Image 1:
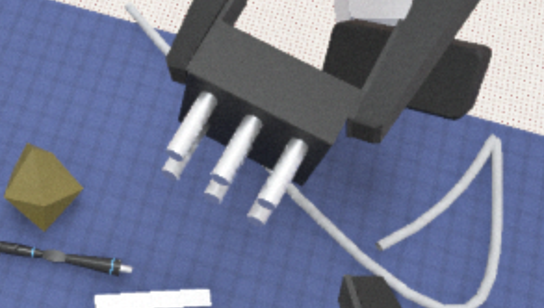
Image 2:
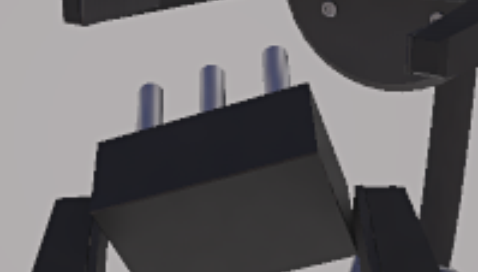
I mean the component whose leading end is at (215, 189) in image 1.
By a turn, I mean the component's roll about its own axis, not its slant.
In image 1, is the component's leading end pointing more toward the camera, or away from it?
toward
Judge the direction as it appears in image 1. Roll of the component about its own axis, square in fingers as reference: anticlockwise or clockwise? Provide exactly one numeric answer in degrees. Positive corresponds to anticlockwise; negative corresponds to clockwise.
-18
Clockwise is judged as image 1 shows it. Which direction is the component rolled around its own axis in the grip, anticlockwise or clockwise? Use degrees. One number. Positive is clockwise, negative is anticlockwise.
18
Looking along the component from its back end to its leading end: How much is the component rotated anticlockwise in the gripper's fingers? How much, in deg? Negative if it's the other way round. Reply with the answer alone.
18
